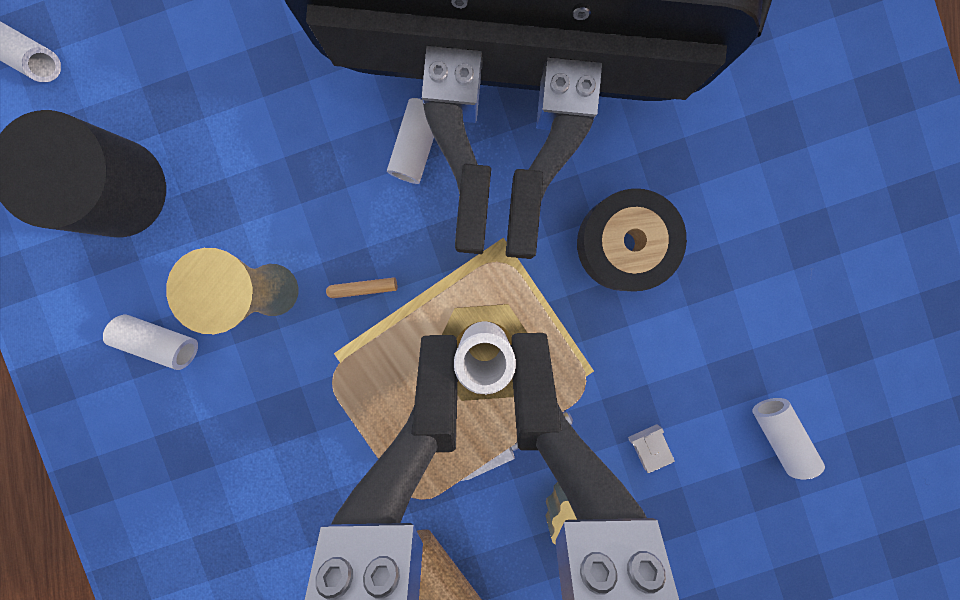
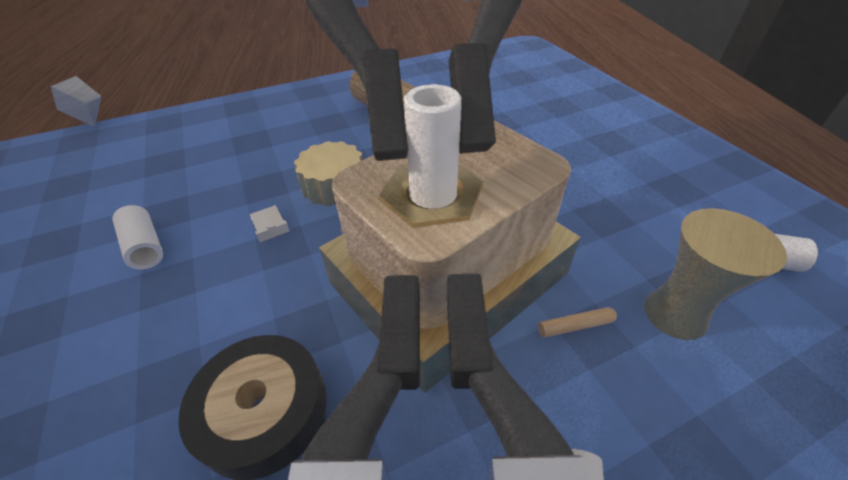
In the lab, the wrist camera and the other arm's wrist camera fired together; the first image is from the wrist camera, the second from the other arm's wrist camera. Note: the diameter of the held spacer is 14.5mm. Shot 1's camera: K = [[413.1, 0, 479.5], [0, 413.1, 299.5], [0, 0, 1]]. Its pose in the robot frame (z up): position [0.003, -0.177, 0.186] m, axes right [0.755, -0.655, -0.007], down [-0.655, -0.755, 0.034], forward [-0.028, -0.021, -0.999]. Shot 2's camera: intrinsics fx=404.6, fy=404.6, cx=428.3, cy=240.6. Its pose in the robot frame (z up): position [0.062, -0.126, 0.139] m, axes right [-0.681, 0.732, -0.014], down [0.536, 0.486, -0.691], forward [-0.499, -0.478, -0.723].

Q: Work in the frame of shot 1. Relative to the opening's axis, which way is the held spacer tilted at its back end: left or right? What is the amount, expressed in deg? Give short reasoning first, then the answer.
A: Tip at [484, 344]
30 mm back along its center line: [484, 363]
If it were straight, that would be at [484, 363]
The difference has a component of 0.0 px right
At about 4.24 px/mm, that's 0.0 / 4.24 = 0.0 mm
Its back end leans asin(0.0 / 30) = 0° that way
=> 0 deg

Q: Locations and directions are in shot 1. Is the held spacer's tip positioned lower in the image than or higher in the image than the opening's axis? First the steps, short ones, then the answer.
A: Tip at [484, 344], opening at [484, 352]
Gap along the axis ≈ 0.2 mm
Pushed straight in, it lands at [484, 344]
Its miss has a component of 8.0 px toward the top of the picture
Scale that way ≈ 3.22 px/mm
Offset = 8.0 / 3.22 = 2.5 mm
=> Higher

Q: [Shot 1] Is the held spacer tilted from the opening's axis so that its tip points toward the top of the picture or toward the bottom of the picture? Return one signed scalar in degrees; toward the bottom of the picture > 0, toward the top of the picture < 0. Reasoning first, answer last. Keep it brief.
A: Tip at [484, 344]
30 mm back along its center line: [484, 363]
If it were straight, that would be at [484, 363]
The difference has a component of 0.0 px toward the top of the picture
At about 4.21 px/mm, that's 0.0 / 4.21 = 0.0 mm
Its back end leans asin(0.0 / 30) = 0° that way
=> 0

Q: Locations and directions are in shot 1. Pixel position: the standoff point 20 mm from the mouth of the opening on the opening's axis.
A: [485, 365]

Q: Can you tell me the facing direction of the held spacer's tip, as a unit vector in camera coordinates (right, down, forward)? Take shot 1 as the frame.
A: [0.01, -0.03, 1.00]

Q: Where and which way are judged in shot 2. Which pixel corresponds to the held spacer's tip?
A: [433, 192]

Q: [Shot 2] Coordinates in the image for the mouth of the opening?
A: [431, 188]

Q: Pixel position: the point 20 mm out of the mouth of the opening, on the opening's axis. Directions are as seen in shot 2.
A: [431, 131]

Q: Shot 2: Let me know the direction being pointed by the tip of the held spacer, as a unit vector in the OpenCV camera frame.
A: [0.01, 0.69, 0.72]

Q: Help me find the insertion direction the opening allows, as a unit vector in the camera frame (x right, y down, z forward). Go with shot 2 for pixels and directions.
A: [0.01, 0.69, 0.72]

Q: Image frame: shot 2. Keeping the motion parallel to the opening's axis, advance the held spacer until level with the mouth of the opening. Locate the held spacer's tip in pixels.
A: [433, 193]

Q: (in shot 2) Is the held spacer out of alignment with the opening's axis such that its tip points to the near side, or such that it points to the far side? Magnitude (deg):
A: 0 deg
